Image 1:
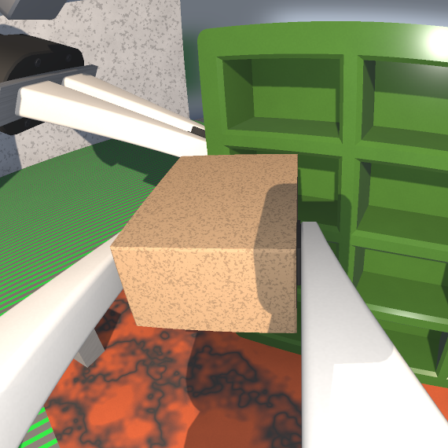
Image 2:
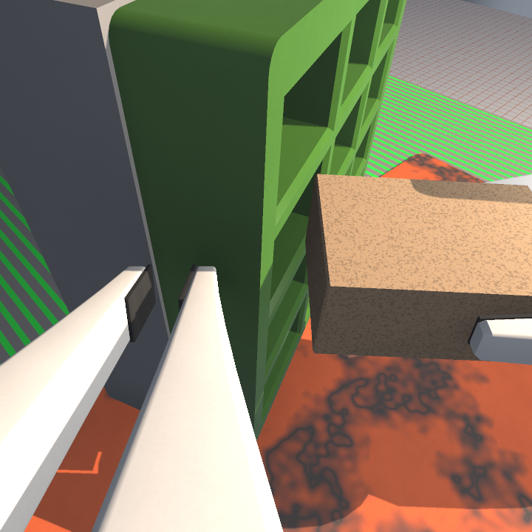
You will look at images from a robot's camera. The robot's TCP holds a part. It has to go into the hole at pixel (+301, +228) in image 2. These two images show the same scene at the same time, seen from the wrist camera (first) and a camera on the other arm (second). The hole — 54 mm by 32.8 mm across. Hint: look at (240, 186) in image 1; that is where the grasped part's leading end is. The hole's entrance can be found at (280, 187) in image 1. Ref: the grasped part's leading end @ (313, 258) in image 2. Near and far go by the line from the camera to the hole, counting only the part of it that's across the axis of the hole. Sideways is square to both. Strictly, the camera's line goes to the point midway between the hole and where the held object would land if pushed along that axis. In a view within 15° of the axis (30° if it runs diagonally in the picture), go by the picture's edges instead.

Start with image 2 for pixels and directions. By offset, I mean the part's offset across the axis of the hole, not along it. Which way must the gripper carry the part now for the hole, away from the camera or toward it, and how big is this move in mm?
Away from the camera, 13.1 mm.
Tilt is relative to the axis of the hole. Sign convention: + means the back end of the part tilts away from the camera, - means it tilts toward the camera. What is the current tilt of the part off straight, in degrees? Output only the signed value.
+16
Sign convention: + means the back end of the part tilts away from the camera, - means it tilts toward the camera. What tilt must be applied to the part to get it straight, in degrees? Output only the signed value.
-16
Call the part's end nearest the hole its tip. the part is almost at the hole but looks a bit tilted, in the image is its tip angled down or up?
its tip is angled down.
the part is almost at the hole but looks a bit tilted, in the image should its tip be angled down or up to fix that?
its tip should be angled up.
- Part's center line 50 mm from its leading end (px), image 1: (219, 247)
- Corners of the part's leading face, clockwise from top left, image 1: (183, 157), (296, 154), (296, 214), (191, 214)
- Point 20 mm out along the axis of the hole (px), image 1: (260, 206)
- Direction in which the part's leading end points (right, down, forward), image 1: [0.00, -0.49, 0.87]
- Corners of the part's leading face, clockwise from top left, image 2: (315, 176), (327, 285), (312, 350), (305, 240)
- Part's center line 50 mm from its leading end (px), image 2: (465, 266)
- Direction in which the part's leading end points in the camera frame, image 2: [-1.00, -0.05, -0.02]
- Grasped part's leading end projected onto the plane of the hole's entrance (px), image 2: (286, 250)
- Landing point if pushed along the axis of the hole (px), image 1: (250, 178)
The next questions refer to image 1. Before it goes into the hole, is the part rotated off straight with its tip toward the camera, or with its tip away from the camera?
It's rotated with its tip away from the camera.
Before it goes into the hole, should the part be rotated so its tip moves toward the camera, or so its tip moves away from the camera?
It should be rotated so its tip moves toward the camera.
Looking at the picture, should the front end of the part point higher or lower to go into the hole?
lower
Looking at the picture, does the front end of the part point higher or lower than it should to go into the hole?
higher
